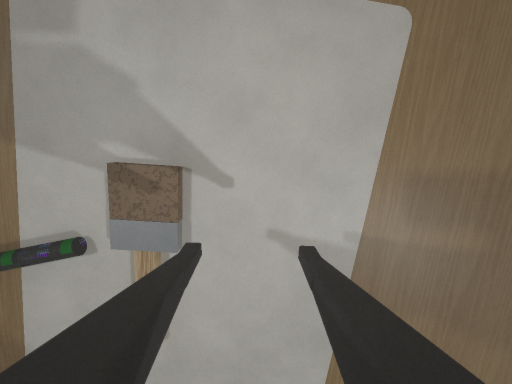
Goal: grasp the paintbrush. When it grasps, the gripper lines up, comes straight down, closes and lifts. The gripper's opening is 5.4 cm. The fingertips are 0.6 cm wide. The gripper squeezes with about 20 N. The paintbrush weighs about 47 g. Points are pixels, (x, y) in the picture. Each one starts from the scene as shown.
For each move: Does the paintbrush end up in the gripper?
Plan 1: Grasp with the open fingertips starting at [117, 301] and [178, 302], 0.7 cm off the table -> Yes.
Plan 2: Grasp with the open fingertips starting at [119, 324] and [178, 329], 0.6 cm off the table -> Yes.
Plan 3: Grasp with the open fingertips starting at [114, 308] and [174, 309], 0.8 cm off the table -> Yes.
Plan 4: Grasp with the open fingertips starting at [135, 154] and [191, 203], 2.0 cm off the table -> No.
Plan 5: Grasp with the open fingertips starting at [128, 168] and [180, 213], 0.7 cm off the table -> No.
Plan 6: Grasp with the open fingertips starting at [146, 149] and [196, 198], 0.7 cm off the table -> No.
